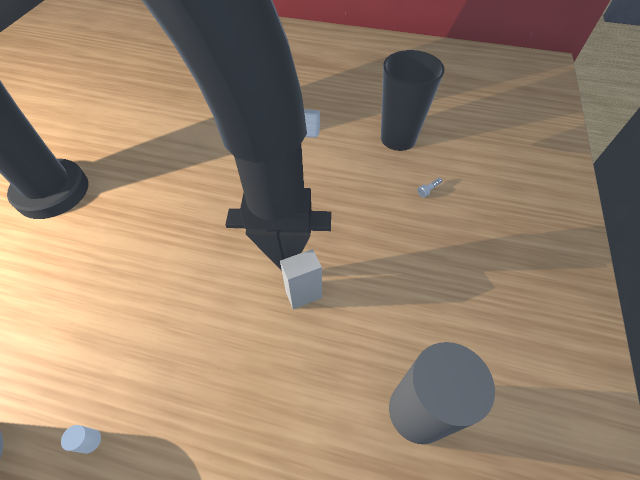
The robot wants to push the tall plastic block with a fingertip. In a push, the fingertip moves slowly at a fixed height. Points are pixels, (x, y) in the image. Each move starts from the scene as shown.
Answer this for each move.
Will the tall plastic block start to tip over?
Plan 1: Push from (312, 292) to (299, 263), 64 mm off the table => Yes.
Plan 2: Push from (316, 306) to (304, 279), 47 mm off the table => Yes.
